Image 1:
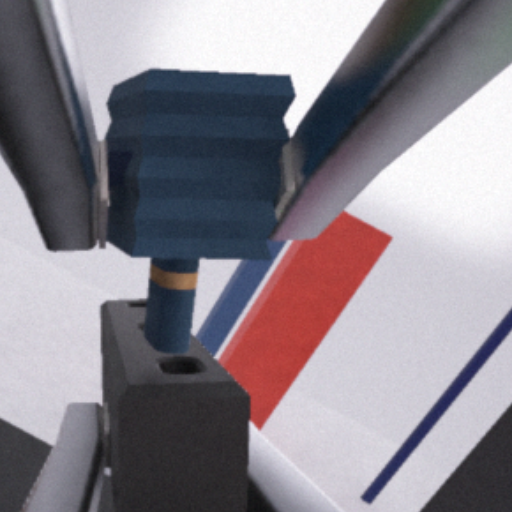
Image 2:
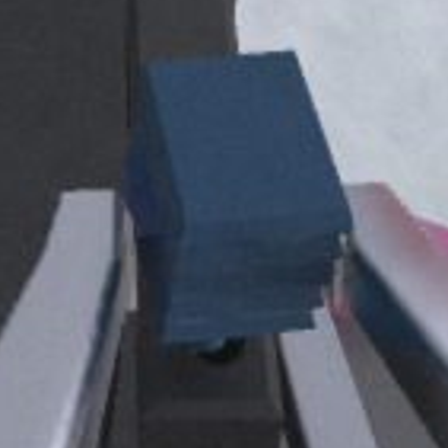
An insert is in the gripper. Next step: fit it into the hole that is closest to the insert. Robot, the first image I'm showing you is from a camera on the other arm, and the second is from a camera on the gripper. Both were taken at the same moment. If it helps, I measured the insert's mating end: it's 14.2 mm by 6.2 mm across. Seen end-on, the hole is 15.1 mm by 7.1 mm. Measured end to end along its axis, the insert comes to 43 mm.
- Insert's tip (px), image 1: x=165, y=344
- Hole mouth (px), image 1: x=180, y=364
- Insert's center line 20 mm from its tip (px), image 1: x=177, y=231
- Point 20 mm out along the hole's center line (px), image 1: x=180, y=254
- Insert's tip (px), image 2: x=199, y=314
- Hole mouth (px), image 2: x=216, y=323
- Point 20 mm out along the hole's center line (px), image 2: x=222, y=242
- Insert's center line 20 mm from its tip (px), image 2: x=217, y=239
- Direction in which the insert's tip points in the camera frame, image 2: [0.00, 0.58, 0.82]
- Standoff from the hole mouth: 4 mm
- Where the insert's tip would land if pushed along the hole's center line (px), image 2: x=198, y=331
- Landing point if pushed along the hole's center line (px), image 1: x=165, y=366
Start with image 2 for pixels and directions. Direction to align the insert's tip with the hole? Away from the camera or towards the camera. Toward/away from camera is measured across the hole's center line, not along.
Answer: Away
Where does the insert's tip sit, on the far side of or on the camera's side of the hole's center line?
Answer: Camera's side
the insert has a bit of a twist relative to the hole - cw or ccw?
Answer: ccw
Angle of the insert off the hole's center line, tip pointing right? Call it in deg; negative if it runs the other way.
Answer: -6
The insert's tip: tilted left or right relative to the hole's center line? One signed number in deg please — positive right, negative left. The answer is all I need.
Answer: -6
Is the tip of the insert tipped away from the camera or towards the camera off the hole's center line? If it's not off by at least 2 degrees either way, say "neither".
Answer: Away
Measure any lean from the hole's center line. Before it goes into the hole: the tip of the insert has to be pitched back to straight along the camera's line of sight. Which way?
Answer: Toward the lens
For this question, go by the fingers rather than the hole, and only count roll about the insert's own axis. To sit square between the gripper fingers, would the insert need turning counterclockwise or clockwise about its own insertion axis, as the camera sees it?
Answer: Clockwise
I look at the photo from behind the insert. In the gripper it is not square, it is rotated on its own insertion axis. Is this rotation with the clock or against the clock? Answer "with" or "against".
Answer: against
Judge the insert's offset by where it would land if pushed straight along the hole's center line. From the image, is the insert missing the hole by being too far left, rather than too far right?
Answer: Yes
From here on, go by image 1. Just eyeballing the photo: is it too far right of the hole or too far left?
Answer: It's too far left.
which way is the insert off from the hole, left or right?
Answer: left
